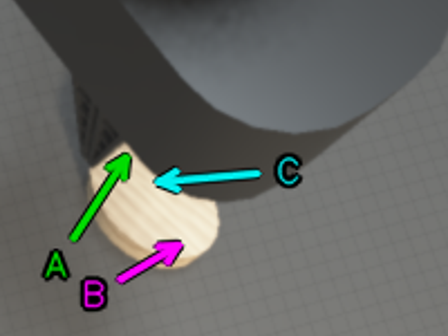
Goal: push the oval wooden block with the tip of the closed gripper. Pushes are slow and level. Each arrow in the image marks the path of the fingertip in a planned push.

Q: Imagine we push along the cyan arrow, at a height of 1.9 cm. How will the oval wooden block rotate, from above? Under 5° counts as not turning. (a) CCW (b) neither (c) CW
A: a
